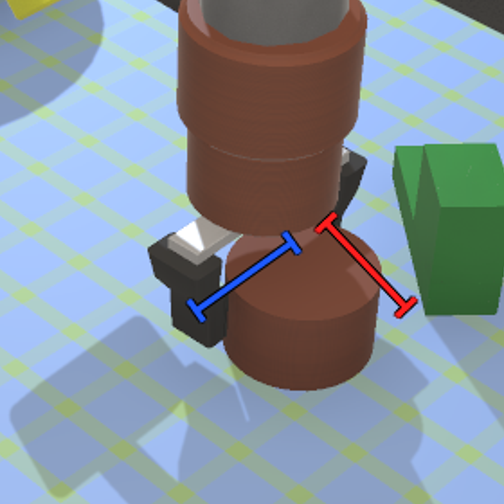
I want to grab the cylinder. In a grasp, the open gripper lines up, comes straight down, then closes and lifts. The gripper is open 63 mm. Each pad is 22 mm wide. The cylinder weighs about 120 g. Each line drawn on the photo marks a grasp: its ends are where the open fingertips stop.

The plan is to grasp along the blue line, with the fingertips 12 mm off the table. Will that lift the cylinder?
No
